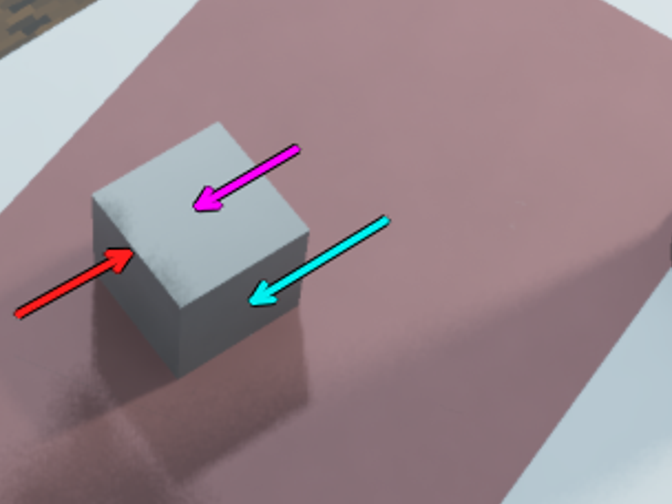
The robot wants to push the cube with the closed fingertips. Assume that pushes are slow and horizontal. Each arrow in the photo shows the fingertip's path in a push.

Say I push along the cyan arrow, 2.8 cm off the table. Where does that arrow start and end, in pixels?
From [385, 220] to [253, 301]

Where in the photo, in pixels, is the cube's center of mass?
[198, 251]

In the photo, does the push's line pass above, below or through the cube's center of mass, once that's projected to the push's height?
Below it

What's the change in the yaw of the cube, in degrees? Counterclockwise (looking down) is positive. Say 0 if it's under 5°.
-43
